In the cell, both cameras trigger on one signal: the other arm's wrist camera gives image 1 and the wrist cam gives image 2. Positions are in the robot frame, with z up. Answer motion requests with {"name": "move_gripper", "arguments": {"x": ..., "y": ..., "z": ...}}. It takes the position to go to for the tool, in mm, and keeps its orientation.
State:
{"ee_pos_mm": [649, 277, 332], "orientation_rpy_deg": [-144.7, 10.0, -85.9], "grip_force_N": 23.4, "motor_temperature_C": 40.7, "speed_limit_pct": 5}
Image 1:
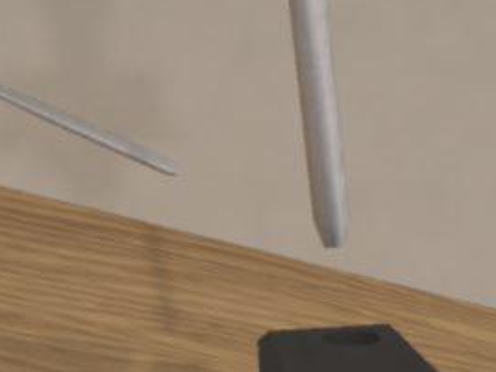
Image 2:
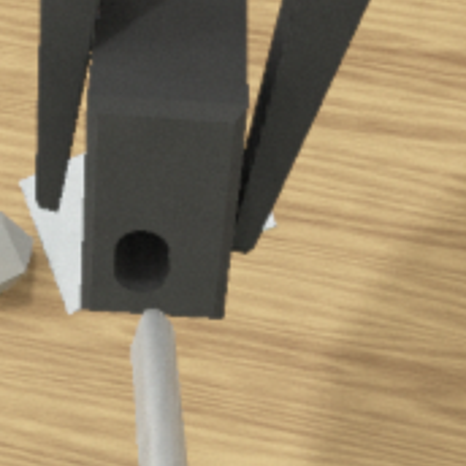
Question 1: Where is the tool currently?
[649, 277, 332]
